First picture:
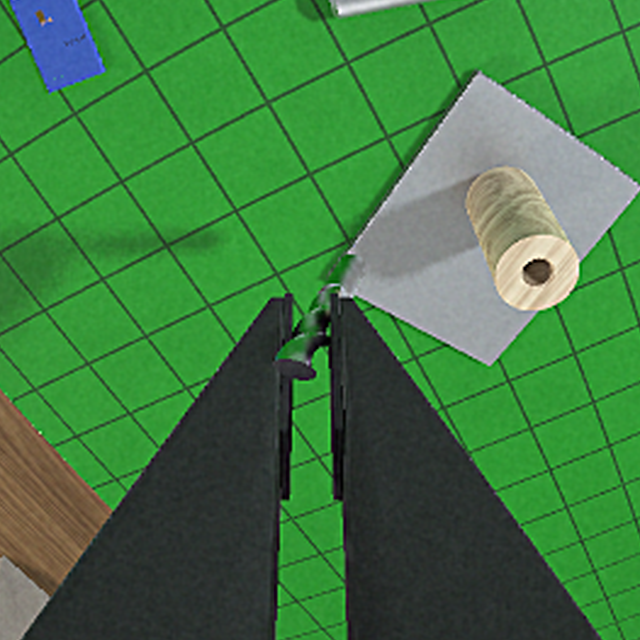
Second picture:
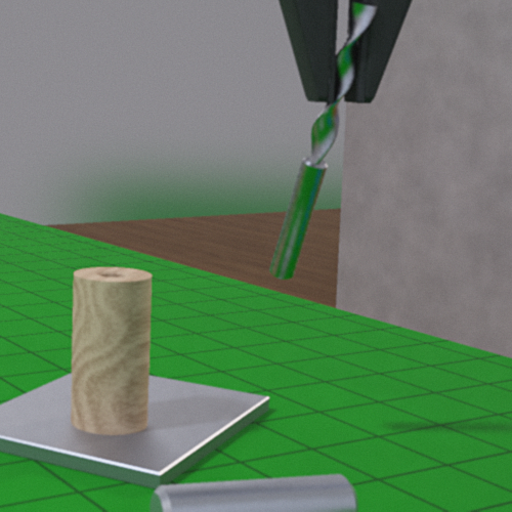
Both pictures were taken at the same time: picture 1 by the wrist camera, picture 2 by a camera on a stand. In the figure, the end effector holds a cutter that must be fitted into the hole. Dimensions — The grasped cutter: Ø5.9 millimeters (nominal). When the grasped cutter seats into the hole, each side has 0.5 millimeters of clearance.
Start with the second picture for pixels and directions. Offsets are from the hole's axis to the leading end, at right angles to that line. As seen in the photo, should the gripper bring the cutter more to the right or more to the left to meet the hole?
It should bring it more to the left.
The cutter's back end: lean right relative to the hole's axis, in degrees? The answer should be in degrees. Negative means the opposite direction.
11
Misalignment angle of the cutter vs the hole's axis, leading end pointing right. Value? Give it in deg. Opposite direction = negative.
-11
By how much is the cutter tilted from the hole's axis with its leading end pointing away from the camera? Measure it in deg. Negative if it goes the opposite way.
17
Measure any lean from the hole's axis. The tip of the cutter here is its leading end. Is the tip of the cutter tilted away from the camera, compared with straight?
Yes
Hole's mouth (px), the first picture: (537, 273)
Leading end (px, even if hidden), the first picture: (351, 267)
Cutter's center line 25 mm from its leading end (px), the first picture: (336, 293)
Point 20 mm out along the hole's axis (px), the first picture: (561, 324)
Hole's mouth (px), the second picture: (112, 274)
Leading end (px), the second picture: (280, 274)
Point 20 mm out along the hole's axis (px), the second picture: (114, 194)
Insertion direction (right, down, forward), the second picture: [-0.01, 0.99, 0.12]
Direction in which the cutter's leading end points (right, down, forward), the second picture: [-0.16, 0.89, 0.43]
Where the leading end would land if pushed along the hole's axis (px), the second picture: (280, 278)
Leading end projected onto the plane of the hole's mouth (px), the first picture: (351, 264)
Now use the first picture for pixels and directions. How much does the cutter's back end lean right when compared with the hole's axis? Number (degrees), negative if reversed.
-3
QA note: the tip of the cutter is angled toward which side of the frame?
Right
